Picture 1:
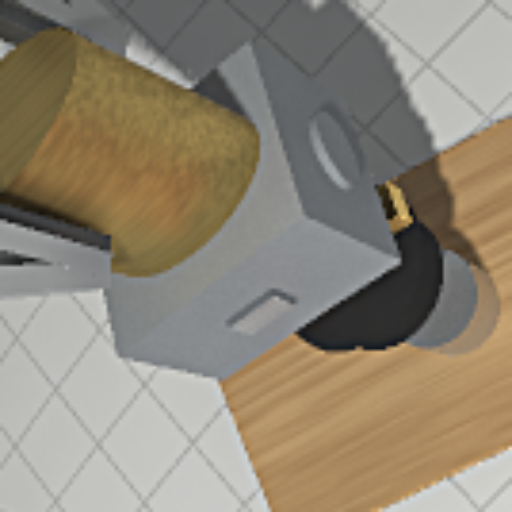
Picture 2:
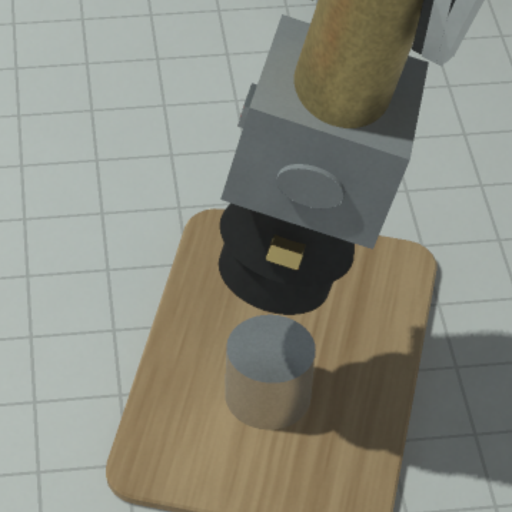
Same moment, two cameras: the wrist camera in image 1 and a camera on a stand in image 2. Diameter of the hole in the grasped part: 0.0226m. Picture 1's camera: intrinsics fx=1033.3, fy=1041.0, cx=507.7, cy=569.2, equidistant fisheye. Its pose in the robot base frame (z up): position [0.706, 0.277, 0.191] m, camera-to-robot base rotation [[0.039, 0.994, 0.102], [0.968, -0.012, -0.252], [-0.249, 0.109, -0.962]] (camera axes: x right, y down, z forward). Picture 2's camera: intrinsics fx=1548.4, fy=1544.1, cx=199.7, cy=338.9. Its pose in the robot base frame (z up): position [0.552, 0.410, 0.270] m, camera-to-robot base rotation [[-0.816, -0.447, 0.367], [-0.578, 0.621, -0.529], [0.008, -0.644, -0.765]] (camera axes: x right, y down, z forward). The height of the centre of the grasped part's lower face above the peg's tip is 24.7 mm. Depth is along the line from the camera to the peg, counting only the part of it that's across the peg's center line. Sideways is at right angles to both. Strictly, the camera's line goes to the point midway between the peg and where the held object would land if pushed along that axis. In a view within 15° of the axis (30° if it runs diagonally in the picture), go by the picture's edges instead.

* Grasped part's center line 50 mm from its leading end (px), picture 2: (339, 93)
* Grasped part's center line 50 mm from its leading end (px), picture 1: (191, 201)
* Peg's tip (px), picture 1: (428, 297)
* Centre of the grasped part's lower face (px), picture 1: (383, 281)
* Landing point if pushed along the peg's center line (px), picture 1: (427, 300)
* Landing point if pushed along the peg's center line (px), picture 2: (269, 346)
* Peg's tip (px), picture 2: (271, 348)
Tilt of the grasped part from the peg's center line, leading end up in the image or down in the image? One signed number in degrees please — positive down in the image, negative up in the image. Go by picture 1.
0
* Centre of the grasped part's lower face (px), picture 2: (273, 275)
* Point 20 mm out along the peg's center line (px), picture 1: (393, 282)
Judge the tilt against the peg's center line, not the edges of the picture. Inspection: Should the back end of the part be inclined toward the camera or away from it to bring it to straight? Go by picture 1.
The back end should be inclined 14° toward the camera.
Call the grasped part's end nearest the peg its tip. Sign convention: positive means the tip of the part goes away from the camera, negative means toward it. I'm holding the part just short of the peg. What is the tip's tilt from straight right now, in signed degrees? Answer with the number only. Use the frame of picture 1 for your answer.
-14
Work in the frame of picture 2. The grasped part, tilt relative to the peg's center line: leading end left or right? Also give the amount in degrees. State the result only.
Left, 12 degrees
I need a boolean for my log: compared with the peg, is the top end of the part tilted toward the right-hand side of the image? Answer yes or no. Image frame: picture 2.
yes
